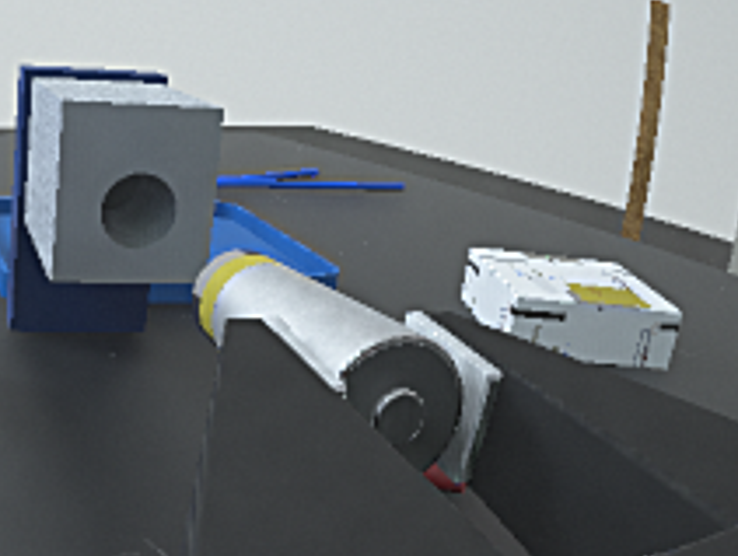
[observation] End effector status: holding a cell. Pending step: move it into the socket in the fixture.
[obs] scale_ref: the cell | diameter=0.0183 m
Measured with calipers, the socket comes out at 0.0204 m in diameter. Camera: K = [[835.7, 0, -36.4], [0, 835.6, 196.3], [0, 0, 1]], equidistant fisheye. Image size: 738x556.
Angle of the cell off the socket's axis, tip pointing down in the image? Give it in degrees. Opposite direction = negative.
+8

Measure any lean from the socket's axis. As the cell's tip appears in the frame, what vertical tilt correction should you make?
Tip tilted up

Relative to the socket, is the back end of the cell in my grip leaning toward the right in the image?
No

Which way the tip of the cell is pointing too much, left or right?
It points too much to the right.

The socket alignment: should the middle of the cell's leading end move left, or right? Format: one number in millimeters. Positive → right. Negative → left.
-2

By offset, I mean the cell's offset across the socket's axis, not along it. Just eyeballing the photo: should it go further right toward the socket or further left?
It should go further left.

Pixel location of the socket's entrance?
(139, 211)

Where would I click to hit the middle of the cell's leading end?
(239, 298)

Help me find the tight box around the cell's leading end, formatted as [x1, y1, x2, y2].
[191, 249, 285, 347]

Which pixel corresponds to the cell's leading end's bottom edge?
(236, 347)

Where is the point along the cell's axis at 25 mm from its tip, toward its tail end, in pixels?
(283, 331)

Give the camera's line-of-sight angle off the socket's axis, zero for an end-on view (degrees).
20

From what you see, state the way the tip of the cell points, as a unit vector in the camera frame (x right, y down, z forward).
[0.04, -0.08, 1.00]

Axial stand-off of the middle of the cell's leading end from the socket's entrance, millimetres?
Unclear at this size: about 61 to 84 mm. A closer look would settle it.

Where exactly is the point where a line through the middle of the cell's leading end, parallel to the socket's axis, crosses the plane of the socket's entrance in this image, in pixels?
(148, 207)
